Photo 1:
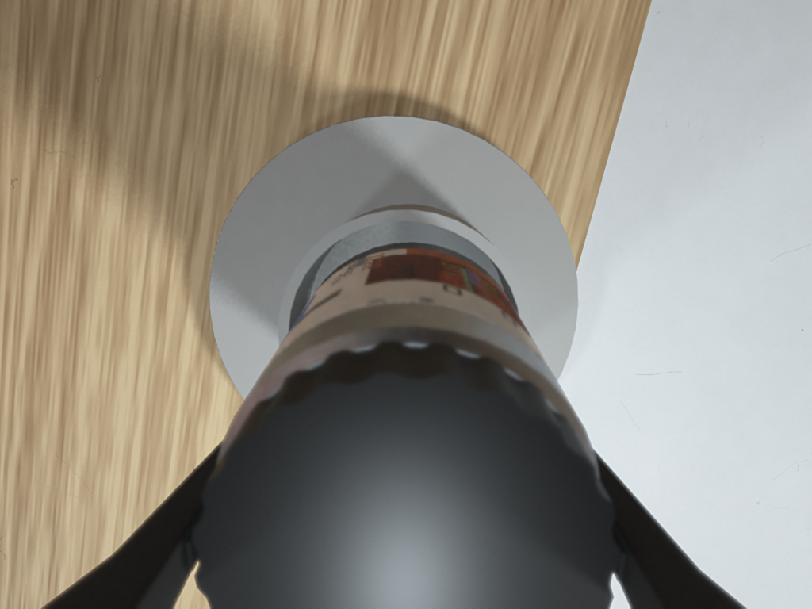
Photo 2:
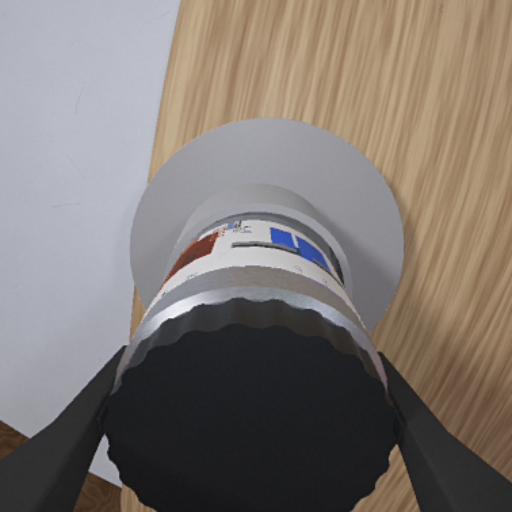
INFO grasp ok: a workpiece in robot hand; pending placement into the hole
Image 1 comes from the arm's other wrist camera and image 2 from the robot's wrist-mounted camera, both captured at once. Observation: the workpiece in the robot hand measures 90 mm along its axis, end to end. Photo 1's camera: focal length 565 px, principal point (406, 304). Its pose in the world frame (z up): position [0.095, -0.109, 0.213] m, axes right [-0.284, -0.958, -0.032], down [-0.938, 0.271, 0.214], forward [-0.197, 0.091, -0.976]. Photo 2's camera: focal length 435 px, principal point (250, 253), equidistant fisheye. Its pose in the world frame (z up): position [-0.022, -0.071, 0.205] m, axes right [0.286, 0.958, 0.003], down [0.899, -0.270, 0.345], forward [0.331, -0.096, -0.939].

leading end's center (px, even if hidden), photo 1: (409, 349)
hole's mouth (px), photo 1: (404, 338)
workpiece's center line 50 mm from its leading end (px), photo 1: (407, 433)
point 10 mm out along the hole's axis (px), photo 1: (402, 347)
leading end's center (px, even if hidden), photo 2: (253, 295)
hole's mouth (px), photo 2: (257, 297)
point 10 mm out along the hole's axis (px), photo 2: (258, 308)
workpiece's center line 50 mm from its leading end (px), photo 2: (251, 361)
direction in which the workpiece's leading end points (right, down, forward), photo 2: [0.01, -0.28, 0.96]
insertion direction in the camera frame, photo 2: [0.00, -0.34, 0.94]
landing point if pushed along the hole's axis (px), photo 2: (253, 291)
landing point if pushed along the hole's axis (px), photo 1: (410, 345)
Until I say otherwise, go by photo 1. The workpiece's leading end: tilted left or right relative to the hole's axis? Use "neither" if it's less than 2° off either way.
neither
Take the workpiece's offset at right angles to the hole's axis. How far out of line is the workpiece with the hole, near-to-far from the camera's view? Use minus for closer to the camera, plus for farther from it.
+2.2 mm
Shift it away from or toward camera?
Toward
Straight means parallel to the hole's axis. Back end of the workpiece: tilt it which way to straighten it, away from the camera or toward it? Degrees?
Toward the camera, 4°
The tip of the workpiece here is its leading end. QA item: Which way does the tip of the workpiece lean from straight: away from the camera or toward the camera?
The tip leans 4° toward the camera.
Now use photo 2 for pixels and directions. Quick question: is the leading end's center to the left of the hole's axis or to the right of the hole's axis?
left
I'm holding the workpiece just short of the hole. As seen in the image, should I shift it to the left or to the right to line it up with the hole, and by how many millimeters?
To the right, 1.8 mm
